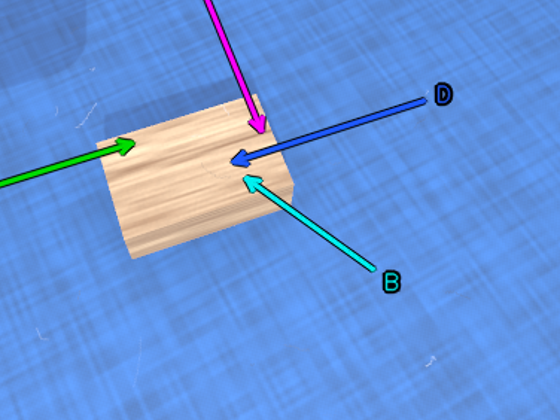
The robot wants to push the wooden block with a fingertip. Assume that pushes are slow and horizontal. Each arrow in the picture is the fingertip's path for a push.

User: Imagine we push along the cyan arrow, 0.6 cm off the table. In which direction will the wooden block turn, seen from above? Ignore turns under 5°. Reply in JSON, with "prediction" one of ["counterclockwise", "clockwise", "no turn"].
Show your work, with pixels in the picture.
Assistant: The push goes from (373, 269) to (246, 178).
In the picture, it goes mostly left.
The center of mass is at (195, 175).
The push's line passes above the center of mass.
Pushing left, above the center of mass, turns it counterclockwise.
Answer: {"prediction": "counterclockwise"}
